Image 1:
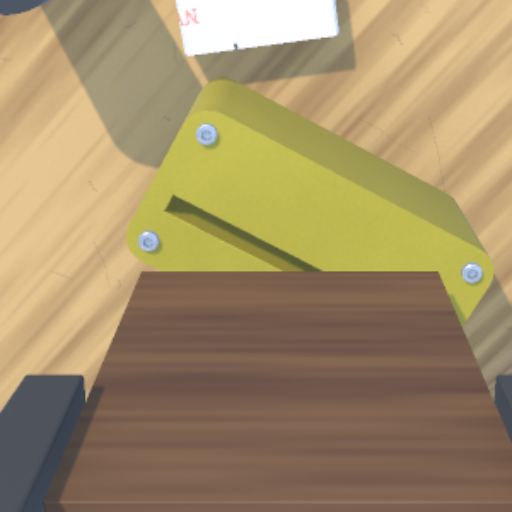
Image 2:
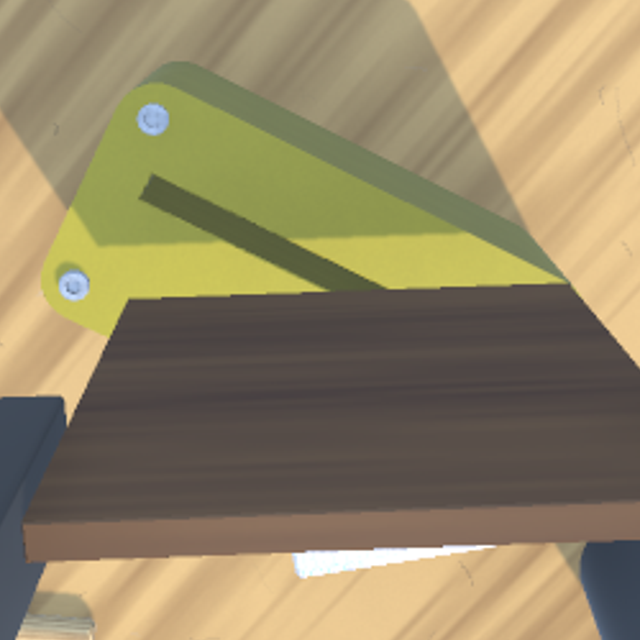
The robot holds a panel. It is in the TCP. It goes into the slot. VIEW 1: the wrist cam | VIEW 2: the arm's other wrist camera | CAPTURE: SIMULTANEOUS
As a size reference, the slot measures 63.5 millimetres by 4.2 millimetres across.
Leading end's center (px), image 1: [289, 279]
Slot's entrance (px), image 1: [295, 268]
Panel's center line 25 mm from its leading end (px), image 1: [289, 342]
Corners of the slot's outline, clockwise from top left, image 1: [173, 195], [421, 322], [412, 336], [164, 211]
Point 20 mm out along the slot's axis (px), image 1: [296, 312]
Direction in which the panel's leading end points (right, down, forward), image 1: [0.00, -0.23, 0.97]
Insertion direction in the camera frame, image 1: [0.00, -0.23, 0.97]
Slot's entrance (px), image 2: [337, 279]
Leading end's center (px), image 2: [348, 303]
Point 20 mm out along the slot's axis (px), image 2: [343, 321]
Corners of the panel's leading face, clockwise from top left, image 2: [128, 298], [568, 282], [567, 308], [130, 324]
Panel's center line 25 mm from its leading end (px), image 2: [358, 364]
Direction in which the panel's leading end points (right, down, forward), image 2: [-0.01, -0.24, 0.97]
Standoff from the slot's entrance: 8 mm
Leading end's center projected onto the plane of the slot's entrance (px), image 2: [346, 287]
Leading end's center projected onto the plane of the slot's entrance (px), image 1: [289, 263]
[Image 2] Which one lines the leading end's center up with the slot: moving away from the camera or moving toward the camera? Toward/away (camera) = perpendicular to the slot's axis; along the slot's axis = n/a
Toward
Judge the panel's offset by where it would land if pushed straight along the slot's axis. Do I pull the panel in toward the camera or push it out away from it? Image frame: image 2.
Pull it in toward the camera, 1 mm.
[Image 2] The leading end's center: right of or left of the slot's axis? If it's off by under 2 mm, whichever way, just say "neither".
neither
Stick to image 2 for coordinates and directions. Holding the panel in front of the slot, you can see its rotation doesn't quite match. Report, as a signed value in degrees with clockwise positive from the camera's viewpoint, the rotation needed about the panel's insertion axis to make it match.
+29 degrees
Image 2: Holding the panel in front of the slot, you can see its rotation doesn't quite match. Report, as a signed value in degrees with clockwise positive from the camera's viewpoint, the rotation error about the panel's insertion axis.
-29 degrees
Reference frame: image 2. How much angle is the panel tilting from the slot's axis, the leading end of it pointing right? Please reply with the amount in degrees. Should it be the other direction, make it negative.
0
